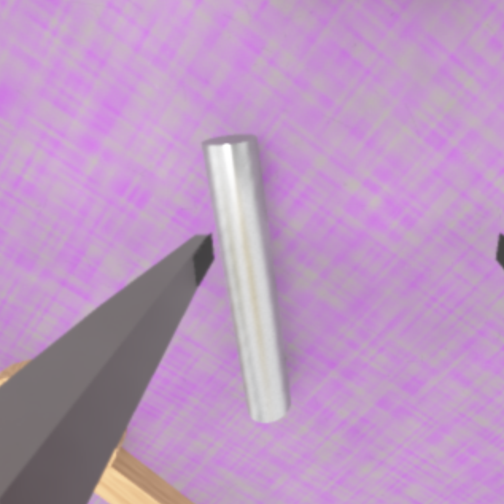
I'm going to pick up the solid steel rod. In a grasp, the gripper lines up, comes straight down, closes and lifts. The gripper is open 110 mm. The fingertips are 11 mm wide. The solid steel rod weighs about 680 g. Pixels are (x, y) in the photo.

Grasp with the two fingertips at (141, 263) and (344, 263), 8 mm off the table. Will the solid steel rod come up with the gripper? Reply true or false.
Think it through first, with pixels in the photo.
Way in: clear.
The fingers overlap it by 18 mm from their tips.
Width at the pads: 27 mm
Once gripped, the pads press on it about 5° from head-on.
Weight: about 680 g
Center of mass: (251, 286), 12 mm horizontally from the middle of where it's gripped
The pads can hold that.
Answer: true
